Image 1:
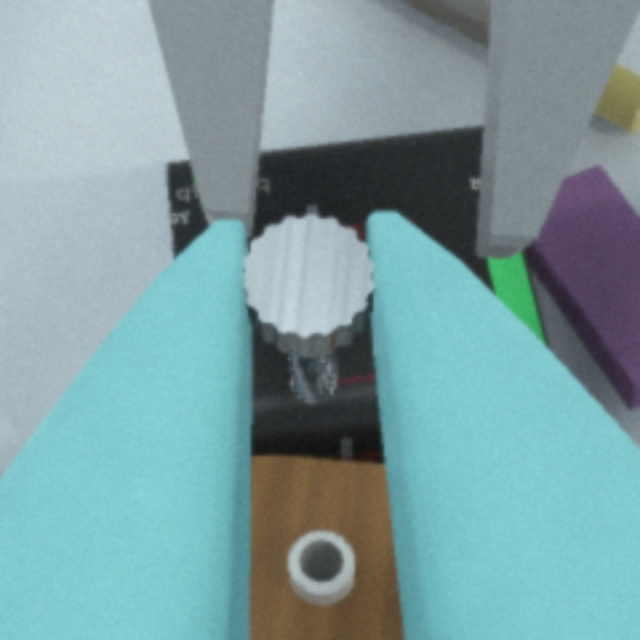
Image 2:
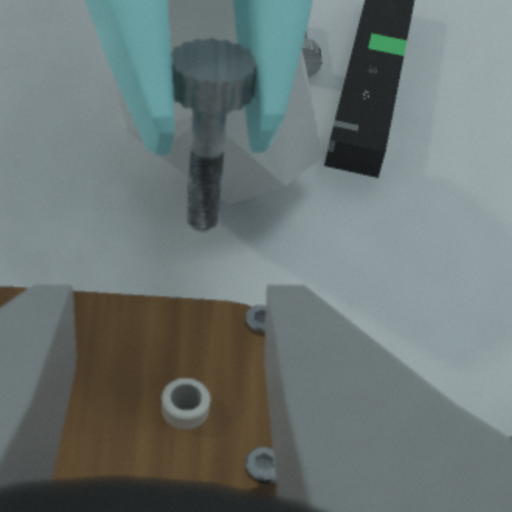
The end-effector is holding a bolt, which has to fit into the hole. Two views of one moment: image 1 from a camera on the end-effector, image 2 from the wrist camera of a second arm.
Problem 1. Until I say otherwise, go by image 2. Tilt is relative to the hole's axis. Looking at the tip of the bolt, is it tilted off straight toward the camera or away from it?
Toward
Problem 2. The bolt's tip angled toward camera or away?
toward
